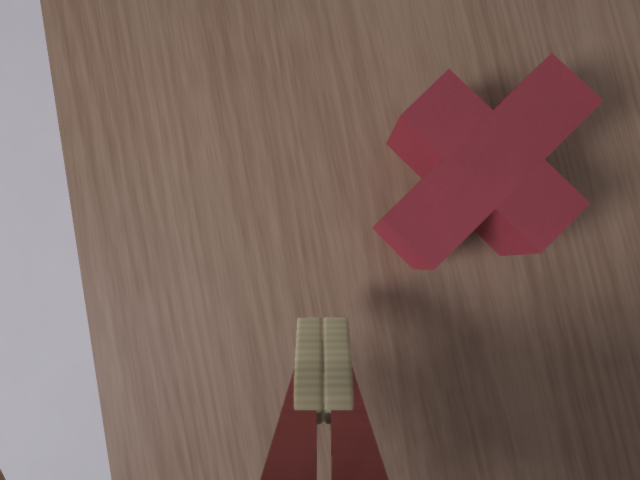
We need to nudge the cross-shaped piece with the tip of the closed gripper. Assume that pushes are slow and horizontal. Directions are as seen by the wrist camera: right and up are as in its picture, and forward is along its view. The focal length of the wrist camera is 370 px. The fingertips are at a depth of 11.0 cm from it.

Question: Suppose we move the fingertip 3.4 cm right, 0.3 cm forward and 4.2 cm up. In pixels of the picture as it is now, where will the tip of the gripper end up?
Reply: [433, 181]

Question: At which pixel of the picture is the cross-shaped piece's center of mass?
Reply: [476, 170]

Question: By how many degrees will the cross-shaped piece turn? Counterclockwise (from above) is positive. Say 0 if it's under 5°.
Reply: -7

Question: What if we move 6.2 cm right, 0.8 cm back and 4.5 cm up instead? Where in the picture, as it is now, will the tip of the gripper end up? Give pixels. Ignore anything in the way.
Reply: [546, 167]

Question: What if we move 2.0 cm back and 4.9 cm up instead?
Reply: [323, 140]

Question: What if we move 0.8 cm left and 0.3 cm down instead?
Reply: [295, 335]

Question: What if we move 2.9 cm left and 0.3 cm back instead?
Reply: [222, 326]
